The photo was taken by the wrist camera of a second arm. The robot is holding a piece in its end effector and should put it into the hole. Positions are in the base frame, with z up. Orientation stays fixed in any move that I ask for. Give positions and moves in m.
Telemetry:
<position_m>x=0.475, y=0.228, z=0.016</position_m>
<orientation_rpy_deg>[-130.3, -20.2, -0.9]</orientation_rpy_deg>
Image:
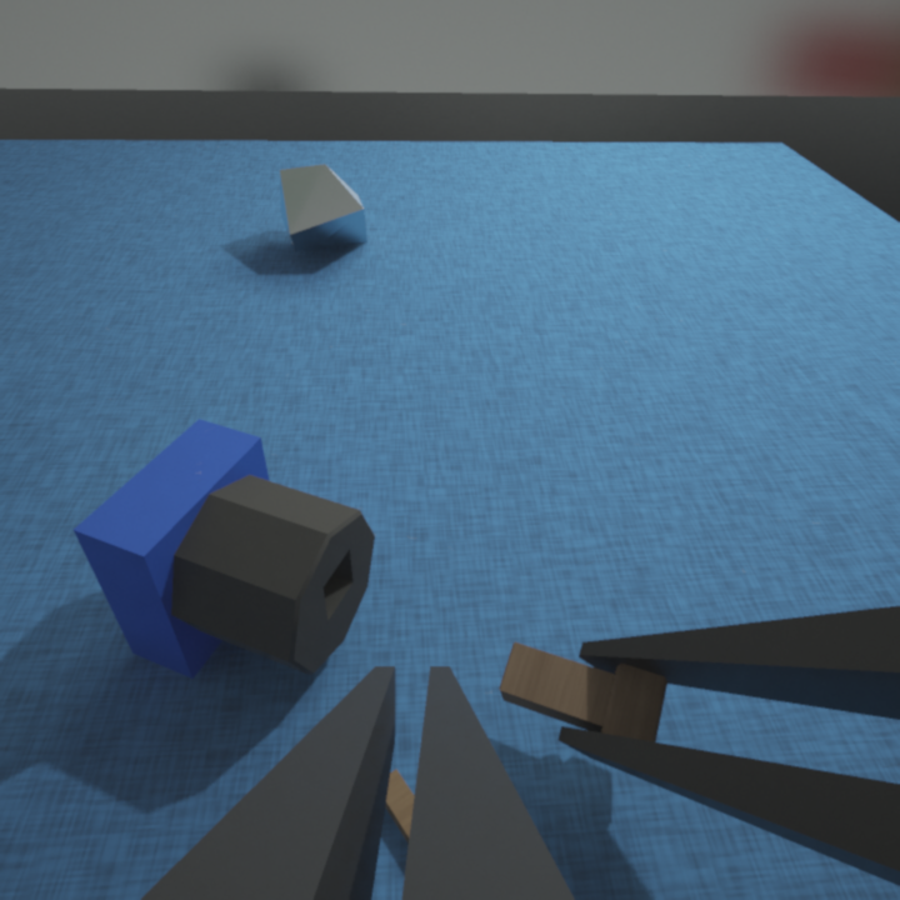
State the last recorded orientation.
[-130.3, -20.2, -0.9]

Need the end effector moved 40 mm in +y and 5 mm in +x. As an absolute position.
x=0.480, y=0.268, z=0.016
